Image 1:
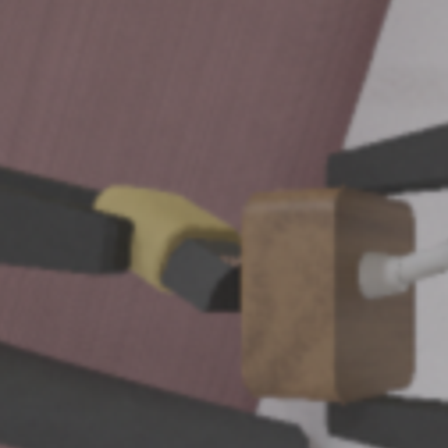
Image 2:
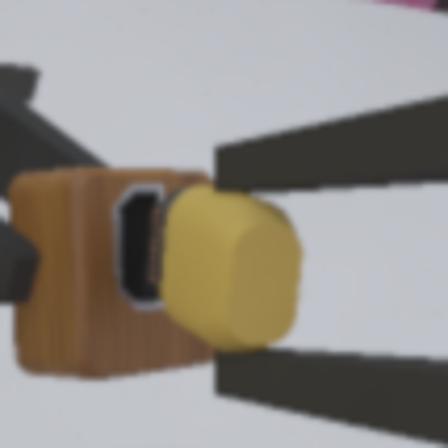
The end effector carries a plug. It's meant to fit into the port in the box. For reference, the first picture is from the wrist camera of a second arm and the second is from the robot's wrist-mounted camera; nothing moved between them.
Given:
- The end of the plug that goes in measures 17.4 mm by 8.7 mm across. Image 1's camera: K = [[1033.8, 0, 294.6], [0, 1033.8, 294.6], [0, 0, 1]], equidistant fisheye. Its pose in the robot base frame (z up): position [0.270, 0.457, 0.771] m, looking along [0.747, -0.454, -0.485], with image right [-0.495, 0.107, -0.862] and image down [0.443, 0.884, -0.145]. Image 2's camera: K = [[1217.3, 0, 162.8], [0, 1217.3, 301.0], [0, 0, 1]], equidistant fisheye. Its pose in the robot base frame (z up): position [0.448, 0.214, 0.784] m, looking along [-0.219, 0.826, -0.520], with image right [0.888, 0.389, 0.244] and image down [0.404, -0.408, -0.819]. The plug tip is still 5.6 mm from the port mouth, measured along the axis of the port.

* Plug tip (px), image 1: (247, 291)
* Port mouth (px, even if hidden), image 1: (277, 276)
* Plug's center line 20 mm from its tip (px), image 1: (173, 243)
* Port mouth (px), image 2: (140, 247)
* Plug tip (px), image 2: (177, 243)
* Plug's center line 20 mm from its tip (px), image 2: (224, 265)
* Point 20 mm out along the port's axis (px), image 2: (235, 244)
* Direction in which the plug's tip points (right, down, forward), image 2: [-0.33, -0.20, 0.92]
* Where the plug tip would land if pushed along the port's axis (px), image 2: (151, 244)
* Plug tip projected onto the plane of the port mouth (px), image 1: (276, 291)
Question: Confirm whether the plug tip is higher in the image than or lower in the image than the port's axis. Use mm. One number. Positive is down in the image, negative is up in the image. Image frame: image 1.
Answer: 3
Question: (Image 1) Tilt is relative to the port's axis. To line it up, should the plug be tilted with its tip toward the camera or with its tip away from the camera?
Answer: Tilt it 10.9° with its tip away from the camera.
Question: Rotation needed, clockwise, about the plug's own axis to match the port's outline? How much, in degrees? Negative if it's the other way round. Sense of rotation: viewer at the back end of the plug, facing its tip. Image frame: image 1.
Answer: -1.3
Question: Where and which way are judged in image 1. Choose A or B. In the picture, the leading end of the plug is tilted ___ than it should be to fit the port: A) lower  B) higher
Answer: A
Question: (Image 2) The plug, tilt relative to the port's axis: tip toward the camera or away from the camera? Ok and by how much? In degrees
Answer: Away, 26.4°
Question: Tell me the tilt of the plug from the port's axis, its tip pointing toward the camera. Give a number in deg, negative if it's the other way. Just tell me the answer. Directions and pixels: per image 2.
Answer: -26.4
